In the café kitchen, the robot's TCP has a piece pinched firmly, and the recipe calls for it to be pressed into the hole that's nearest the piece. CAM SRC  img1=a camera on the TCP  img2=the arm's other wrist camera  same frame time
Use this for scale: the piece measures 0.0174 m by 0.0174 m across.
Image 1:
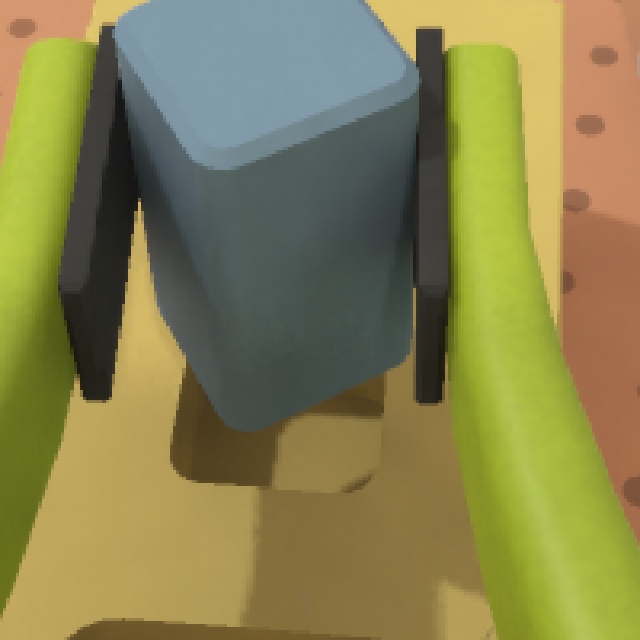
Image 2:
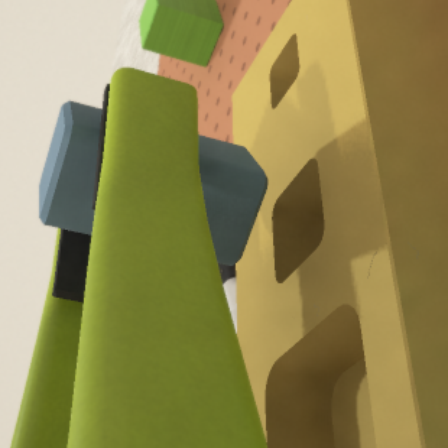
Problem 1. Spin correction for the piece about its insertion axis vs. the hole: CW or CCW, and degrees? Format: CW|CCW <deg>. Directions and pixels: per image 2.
CW 34
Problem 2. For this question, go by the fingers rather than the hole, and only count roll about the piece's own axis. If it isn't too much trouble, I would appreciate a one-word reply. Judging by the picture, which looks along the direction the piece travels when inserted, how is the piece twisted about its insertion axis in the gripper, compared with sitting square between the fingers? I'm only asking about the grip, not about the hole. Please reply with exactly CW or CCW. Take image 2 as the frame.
CCW
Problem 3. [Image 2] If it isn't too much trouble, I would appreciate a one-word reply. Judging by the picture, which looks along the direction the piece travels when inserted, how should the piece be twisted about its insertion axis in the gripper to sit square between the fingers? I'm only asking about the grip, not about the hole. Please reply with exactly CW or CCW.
CW
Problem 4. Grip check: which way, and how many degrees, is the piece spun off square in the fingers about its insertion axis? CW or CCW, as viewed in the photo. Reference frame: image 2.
CCW 30°
